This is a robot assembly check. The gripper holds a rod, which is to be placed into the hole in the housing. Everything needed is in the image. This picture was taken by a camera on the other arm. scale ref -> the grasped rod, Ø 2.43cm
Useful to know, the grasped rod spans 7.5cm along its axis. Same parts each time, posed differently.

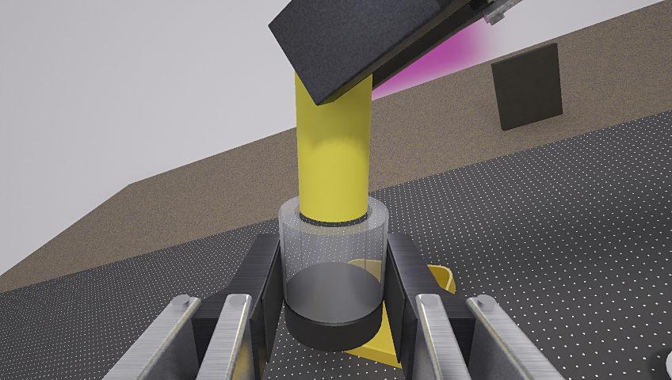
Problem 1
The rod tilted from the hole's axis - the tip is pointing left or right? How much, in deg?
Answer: 0.0°
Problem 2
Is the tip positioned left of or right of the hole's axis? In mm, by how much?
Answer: 0.0 mm
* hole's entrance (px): (333, 209)
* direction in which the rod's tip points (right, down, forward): [0.00, 0.94, 0.35]

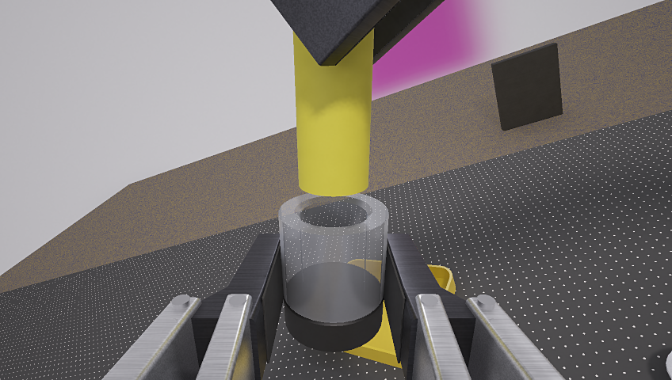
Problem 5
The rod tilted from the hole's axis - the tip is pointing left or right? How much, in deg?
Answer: 0.0°
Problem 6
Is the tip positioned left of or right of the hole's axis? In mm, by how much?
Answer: 0.0 mm
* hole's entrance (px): (333, 209)
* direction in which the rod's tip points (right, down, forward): [0.00, 0.94, 0.35]

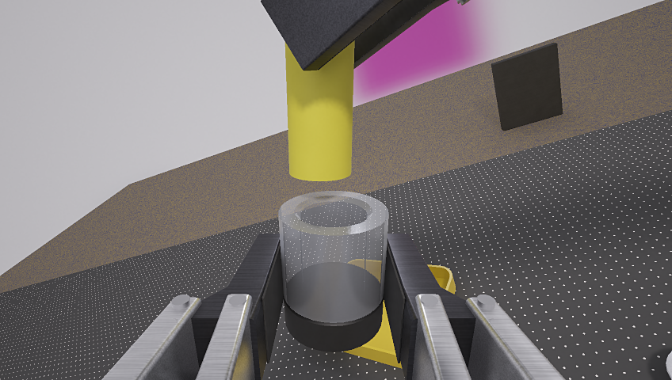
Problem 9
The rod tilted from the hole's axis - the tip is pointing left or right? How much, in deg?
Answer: left, 0.5°
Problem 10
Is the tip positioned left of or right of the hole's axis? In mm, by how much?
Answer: left, 4.8 mm
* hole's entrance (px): (333, 209)
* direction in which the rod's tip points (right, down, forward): [-0.01, 0.95, 0.31]

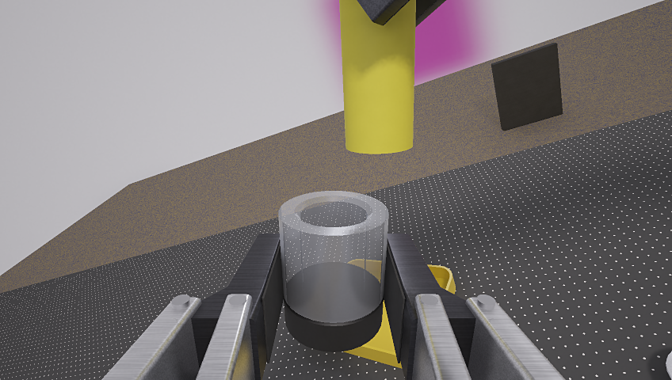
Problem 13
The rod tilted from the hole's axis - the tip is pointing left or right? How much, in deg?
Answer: right, 3.2°
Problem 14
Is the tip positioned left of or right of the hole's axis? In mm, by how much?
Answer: right, 15.9 mm
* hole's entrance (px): (333, 209)
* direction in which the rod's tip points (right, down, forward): [0.06, 0.94, 0.33]

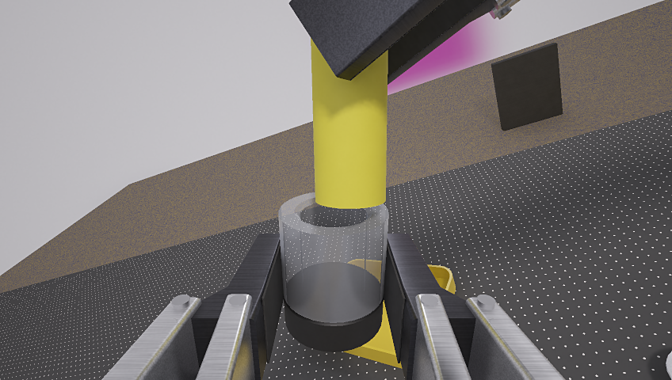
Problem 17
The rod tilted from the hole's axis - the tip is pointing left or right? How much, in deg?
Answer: right, 1.2°
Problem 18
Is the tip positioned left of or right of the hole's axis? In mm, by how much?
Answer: right, 5.9 mm
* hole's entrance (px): (333, 209)
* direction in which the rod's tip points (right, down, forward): [0.02, 0.98, 0.21]
